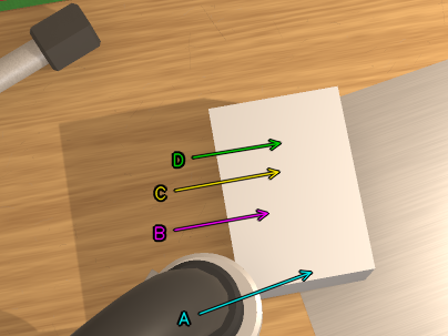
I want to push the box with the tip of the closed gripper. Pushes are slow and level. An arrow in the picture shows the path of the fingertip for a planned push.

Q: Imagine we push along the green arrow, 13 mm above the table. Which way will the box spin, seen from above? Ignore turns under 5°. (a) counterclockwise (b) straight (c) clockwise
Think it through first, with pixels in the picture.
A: The push goes from (193, 157) to (279, 143).
In the picture, it goes mostly right.
The center of mass is at (289, 197). Projected to the push's height, it's at (289, 204).
The push's line passes above the center of mass.
Pushing right, above the center of mass, turns it clockwise.
Answer: c
